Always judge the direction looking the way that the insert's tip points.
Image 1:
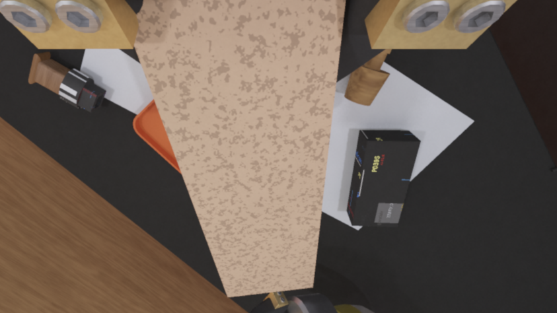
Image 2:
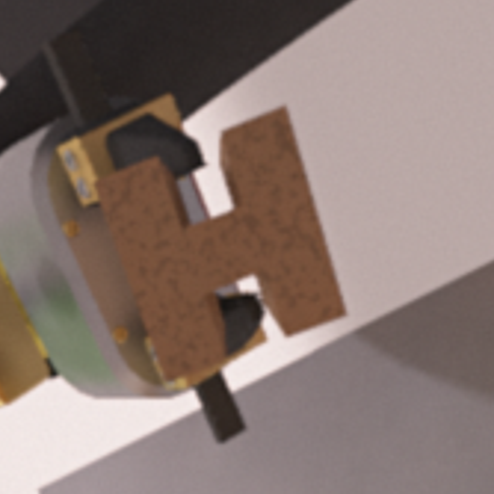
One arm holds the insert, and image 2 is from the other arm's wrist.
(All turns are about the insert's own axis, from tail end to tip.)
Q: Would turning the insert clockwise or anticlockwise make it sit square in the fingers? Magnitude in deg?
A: 4.1° clockwise
